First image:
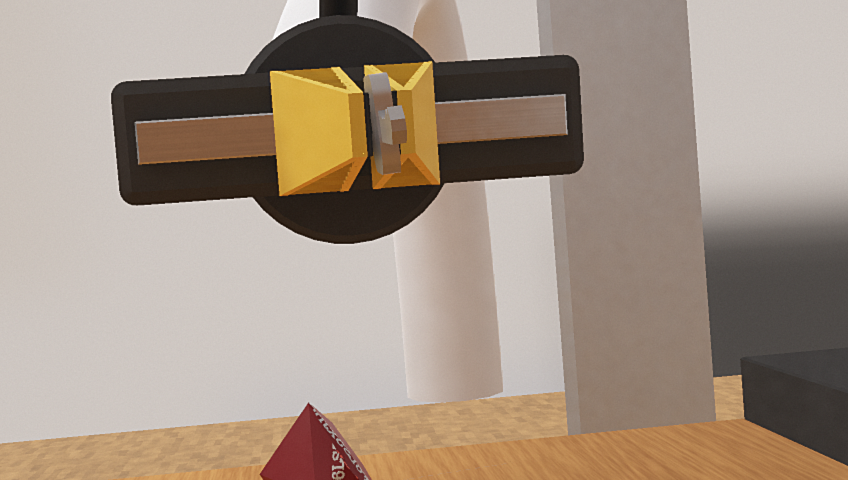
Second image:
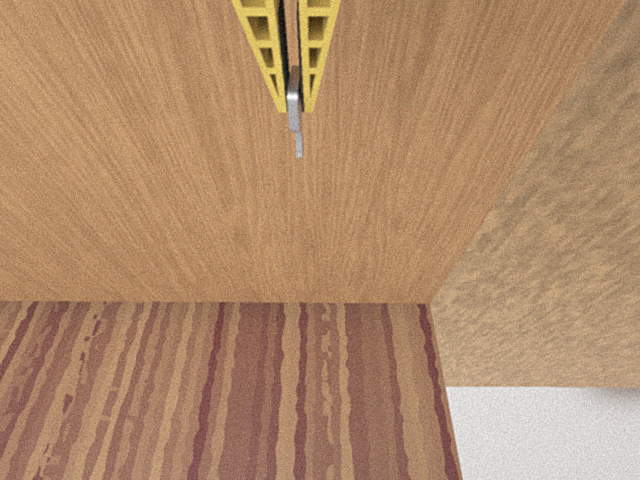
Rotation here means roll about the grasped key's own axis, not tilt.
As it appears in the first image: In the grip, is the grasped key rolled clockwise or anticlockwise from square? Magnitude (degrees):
4° anticlockwise
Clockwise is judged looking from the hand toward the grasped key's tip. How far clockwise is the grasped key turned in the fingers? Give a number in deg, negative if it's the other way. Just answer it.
+4
